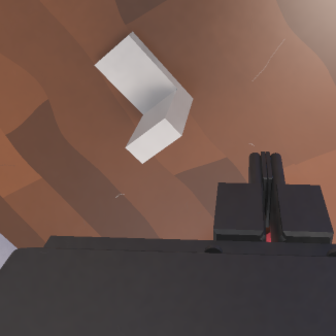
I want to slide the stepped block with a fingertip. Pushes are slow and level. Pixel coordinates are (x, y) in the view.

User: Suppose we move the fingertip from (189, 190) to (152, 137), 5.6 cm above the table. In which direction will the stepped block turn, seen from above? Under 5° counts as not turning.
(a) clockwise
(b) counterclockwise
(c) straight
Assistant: c

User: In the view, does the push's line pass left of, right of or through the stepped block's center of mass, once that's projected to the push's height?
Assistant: Through it

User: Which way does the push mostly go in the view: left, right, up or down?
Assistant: up
